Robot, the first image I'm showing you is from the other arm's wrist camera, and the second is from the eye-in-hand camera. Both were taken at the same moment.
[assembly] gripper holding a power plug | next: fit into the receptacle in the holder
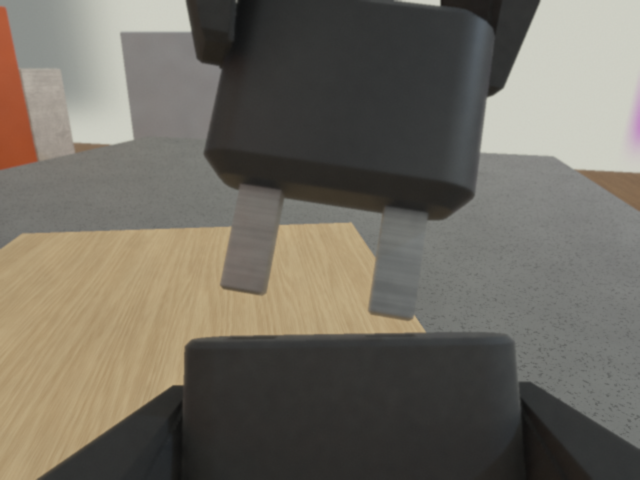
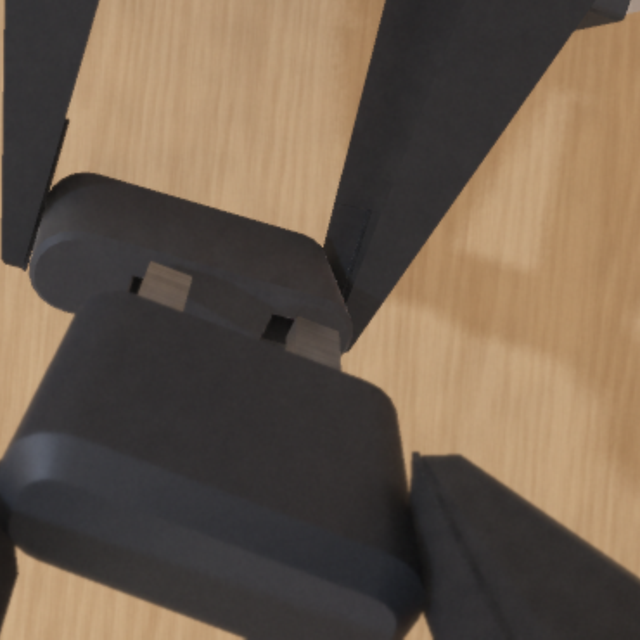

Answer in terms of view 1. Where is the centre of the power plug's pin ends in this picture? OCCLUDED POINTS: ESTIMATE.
(315, 305)

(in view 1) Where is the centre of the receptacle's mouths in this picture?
(320, 336)

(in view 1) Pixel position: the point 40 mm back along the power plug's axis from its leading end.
(357, 57)

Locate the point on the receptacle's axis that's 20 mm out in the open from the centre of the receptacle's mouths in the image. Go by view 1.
(317, 213)

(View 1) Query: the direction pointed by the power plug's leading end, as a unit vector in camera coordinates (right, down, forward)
[-0.17, 0.98, -0.14]

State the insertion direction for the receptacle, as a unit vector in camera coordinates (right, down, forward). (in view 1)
[0.02, 0.99, -0.14]

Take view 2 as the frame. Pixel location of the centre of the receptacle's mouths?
(221, 315)

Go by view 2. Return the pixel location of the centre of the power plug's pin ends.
(240, 305)

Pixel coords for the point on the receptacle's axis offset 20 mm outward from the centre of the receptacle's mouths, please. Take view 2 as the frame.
(233, 404)

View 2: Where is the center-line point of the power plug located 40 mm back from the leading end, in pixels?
(207, 520)

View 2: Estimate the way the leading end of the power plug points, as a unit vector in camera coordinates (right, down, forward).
[0.17, -0.43, 0.89]

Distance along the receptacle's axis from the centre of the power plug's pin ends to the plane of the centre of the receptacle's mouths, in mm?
5.0 mm

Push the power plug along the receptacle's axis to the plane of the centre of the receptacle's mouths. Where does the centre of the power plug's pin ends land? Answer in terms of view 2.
(236, 286)

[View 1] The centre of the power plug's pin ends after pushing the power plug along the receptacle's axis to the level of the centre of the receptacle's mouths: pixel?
(315, 339)

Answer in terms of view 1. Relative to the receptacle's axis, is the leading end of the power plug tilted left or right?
Left

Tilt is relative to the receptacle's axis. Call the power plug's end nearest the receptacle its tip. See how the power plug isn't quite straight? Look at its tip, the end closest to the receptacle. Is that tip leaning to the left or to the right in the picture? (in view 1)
Left

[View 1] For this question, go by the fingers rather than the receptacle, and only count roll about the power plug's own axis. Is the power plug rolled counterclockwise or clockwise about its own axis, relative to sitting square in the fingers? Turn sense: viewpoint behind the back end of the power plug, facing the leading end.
Clockwise

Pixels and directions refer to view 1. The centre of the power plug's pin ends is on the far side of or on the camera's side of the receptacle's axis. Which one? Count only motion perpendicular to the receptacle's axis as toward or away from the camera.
Camera's side

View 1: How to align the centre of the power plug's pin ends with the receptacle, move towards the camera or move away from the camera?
Away

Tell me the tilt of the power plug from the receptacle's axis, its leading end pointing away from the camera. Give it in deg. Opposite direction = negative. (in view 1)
0

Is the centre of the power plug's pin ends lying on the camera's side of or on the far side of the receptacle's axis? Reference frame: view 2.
Camera's side

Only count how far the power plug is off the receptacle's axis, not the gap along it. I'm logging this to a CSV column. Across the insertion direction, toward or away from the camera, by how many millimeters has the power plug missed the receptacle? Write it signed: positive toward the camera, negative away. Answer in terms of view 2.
4.7

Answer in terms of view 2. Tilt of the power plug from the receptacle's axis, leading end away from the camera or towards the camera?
Away
